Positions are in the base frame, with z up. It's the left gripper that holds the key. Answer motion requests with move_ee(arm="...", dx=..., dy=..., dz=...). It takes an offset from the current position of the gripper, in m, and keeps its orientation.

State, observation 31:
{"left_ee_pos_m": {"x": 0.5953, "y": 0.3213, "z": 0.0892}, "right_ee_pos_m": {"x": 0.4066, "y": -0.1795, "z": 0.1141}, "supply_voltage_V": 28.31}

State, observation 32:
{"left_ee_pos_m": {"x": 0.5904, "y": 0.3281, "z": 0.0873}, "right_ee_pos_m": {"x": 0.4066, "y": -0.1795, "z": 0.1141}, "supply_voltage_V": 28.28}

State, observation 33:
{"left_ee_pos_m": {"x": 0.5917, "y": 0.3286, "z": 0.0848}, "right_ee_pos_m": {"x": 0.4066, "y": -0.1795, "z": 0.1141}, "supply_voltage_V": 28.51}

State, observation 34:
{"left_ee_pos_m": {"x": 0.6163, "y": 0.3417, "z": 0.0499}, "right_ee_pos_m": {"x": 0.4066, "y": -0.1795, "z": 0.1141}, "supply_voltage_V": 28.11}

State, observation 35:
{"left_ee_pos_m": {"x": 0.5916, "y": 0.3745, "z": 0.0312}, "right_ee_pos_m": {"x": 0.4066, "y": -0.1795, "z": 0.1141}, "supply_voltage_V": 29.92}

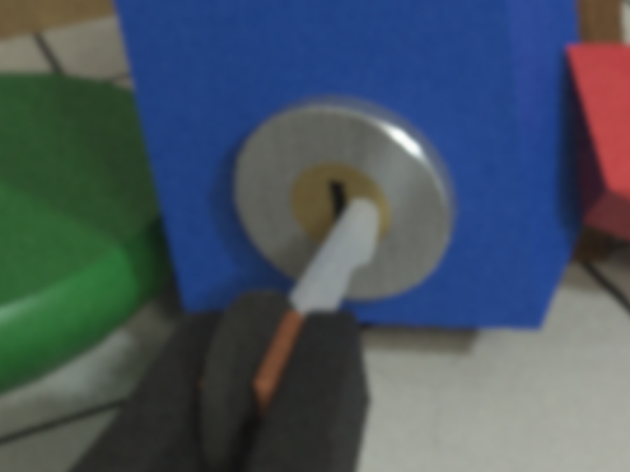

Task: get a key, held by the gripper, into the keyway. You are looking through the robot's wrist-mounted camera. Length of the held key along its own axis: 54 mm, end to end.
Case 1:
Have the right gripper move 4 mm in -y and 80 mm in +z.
move_ee(arm="right", dx=0.0000, dy=-0.0040, dz=0.0800)
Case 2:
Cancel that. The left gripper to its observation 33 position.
move_ee(arm="left", dx=0.0001, dy=-0.0459, dz=0.0536)
